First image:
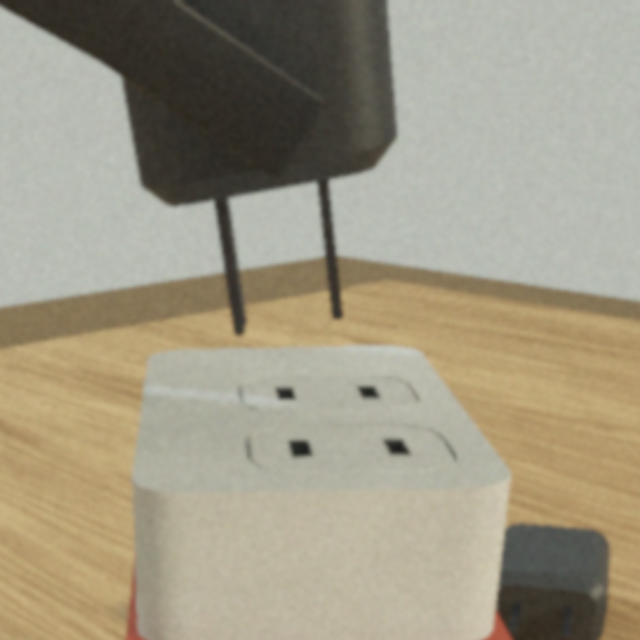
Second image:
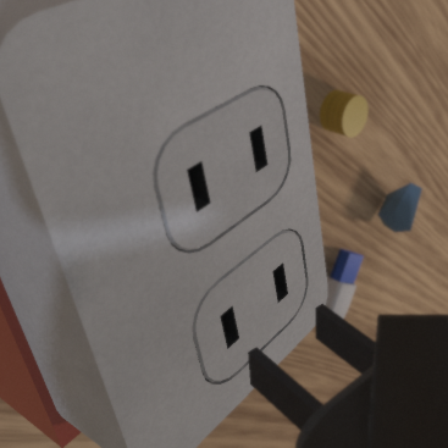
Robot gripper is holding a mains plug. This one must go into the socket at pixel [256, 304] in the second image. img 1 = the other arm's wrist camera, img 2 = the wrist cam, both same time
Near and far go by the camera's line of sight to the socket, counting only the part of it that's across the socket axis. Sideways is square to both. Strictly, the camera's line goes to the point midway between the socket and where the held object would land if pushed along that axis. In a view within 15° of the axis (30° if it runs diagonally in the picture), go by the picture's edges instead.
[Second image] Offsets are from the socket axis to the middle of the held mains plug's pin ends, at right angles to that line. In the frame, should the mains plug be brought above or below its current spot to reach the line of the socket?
Above

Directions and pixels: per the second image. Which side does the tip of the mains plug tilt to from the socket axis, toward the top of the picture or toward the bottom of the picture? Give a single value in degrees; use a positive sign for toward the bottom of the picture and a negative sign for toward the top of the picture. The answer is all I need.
-9

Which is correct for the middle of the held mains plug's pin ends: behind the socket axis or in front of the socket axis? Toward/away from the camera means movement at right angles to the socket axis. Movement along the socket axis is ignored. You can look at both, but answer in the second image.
In front

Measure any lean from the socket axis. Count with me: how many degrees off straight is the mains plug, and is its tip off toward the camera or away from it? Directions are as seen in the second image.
3 degrees, away from the camera.

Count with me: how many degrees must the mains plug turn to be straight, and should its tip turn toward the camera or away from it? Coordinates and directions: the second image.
3 degrees, toward the camera.
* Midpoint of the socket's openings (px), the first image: (348, 447)
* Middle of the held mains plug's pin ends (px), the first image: (288, 322)
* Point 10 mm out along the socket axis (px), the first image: (352, 371)
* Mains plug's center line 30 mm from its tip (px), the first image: (256, 69)
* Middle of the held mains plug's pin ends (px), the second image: (286, 341)
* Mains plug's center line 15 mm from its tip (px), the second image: (355, 397)
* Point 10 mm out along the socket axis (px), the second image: (299, 325)
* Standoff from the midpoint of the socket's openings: 15.0 mm
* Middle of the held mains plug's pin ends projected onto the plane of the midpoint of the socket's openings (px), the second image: (217, 305)
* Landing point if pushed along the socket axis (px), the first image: (285, 435)

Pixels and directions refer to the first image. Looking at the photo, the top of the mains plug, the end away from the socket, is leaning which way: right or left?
left

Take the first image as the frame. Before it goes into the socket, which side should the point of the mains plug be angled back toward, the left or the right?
It should be angled back toward the left.

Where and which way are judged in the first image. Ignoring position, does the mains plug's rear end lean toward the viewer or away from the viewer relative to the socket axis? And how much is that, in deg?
Toward, 3°

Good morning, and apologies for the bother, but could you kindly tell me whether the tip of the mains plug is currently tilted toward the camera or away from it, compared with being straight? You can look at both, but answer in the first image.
Away
